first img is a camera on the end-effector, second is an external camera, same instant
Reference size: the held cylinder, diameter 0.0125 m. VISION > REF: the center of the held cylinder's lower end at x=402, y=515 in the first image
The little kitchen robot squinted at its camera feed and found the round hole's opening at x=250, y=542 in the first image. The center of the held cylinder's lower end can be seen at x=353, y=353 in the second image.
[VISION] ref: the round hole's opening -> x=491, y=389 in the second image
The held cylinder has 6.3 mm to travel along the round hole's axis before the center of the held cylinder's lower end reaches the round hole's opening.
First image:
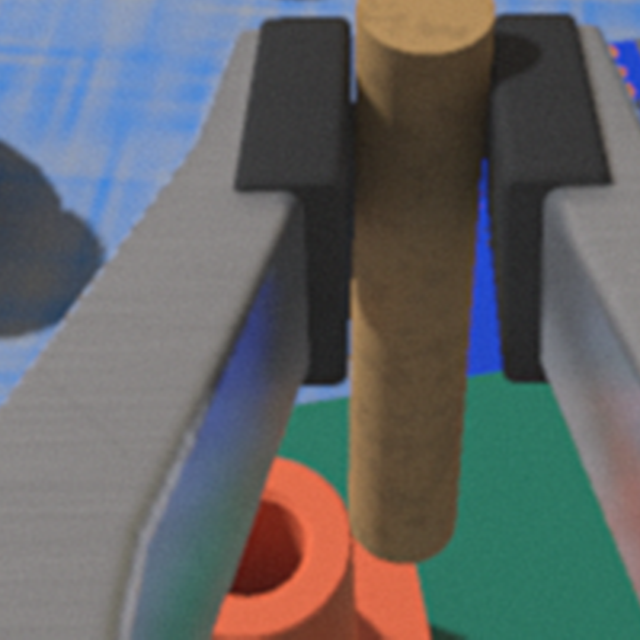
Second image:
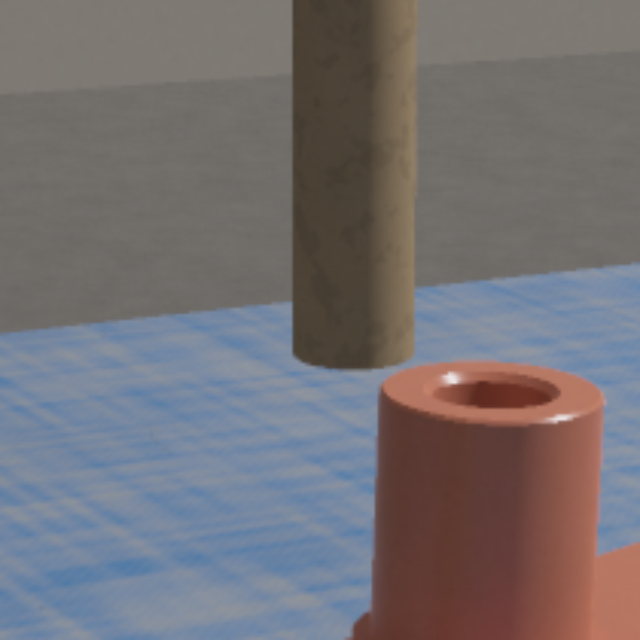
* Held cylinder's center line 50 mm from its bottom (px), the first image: x=415, y=225
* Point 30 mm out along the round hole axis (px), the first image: x=233, y=385
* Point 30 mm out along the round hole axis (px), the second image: x=504, y=116
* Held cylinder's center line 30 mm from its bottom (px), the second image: x=354, y=70
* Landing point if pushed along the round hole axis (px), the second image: x=351, y=411
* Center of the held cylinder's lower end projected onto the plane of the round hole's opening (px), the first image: x=403, y=546
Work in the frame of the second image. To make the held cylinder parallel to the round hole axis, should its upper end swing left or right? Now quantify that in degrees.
Right, 2°
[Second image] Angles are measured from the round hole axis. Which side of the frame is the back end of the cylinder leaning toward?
Left
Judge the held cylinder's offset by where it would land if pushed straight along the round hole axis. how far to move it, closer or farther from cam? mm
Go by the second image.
farther, 11 mm
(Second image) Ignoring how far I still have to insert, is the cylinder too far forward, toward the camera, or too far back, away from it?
It's too far forward.
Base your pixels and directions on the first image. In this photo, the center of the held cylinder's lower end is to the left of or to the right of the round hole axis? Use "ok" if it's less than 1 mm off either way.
Right
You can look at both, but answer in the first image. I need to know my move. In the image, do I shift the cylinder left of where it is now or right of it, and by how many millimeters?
Left of it, 18 mm
